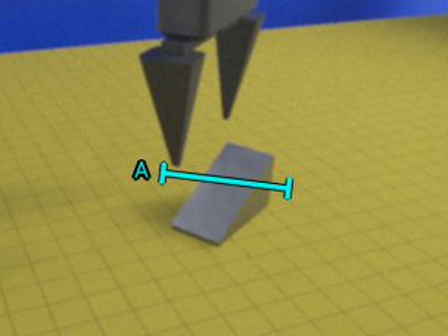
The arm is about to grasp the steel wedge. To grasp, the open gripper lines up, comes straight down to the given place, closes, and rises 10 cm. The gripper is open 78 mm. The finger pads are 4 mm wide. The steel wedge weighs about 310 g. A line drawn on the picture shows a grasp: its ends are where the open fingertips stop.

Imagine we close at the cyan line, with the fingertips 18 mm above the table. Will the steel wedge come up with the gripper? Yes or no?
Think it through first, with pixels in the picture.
Open fingertips: [163, 172] and [288, 188]
Way in: clear.
The fingers overlap it by 14 mm from their tips.
Width at the pads: 36 mm
Once gripped, the pads press on it about 20° from head-on.
Weight: about 310 g
Center of mass: [230, 193], 7 mm horizontally from the middle of where it's gripped
The pads can hold that.
Answer: Yes
